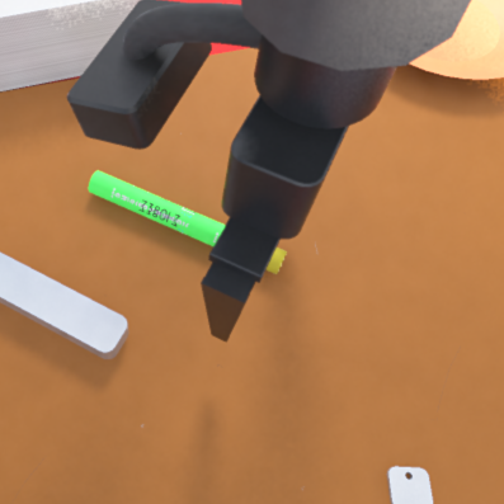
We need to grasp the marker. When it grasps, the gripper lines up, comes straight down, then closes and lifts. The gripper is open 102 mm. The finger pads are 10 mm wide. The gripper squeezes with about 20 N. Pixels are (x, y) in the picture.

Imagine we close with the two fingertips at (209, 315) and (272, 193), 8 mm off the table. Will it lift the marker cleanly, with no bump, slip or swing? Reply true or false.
true
